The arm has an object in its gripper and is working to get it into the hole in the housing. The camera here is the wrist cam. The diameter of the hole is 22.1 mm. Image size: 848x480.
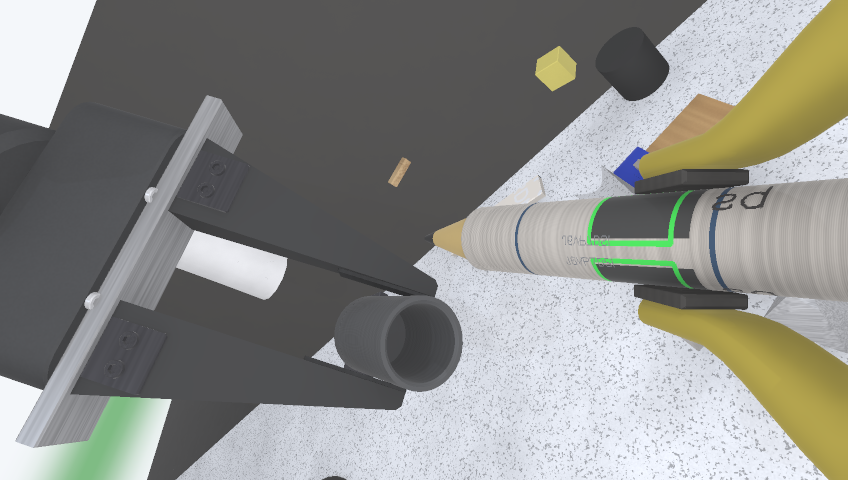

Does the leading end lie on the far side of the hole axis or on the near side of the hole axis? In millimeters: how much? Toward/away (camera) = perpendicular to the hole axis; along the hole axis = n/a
1.8 mm to the far side
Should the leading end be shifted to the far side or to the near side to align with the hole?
near side
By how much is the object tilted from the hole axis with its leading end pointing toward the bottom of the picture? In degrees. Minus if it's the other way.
-6
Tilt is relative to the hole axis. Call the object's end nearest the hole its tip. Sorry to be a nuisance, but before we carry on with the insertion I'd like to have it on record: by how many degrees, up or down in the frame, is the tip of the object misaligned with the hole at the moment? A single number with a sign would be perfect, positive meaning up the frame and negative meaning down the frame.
+6°
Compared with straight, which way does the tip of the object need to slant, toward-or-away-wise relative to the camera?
Away from the camera
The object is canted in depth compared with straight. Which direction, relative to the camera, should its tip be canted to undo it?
Away from the camera
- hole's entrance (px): [423, 343]
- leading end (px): [426, 238]
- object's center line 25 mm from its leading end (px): [484, 238]
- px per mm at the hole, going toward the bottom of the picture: 3.6
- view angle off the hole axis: 30°
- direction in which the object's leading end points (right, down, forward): [-0.57, -0.01, 0.82]
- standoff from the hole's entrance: 0.3 mm
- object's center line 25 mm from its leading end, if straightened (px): [477, 226]
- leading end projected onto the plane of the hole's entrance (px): [426, 238]
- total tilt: 8°
